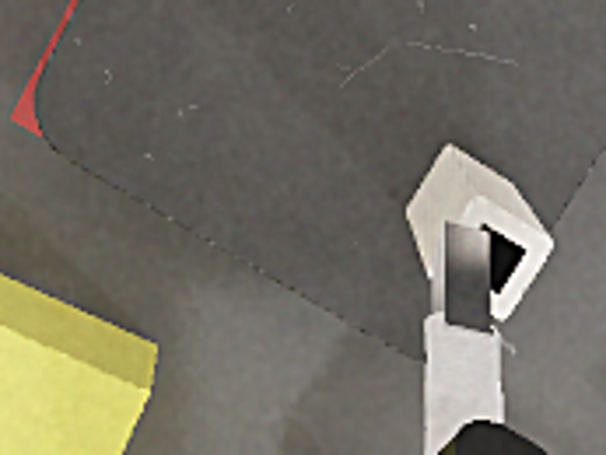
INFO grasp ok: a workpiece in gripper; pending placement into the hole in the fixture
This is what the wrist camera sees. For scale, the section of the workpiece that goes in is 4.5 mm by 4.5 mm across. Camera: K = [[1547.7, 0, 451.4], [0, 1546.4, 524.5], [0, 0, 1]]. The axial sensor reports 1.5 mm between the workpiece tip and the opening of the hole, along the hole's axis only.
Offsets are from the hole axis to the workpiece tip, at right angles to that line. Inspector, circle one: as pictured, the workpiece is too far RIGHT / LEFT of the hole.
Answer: Left
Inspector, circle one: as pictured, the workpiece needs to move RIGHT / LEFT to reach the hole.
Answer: Right
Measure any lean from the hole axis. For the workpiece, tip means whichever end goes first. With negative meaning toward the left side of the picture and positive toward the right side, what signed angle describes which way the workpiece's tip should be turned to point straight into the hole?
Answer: -4.8°
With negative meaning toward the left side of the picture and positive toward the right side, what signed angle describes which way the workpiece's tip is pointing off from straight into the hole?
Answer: +4.8°
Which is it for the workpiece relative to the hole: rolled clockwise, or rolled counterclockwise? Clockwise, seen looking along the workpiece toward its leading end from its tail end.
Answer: Counterclockwise
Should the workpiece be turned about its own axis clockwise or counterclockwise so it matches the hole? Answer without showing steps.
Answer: Clockwise
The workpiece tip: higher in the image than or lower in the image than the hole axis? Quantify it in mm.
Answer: Higher, 2.0 mm
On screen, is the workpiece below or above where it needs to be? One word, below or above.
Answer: above
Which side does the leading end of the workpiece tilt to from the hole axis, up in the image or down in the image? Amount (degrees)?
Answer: Up, 17.9°
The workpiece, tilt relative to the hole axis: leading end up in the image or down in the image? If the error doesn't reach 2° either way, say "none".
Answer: Up
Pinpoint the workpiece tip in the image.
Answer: (459, 244)
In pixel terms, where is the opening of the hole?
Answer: (490, 259)
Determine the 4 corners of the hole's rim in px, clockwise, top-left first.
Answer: (483, 225), (525, 251), (498, 293), (456, 267)
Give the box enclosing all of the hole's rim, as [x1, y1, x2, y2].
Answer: [456, 225, 525, 293]
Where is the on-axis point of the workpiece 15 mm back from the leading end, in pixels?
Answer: (461, 328)
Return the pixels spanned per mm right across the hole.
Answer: 9.7
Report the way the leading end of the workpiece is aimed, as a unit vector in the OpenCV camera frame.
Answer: [-0.01, -0.66, 0.75]
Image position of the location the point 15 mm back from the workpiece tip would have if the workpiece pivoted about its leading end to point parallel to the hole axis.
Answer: (476, 281)
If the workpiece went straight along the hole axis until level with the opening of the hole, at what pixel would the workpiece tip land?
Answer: (458, 241)
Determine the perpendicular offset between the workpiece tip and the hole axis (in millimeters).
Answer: 3.9 mm
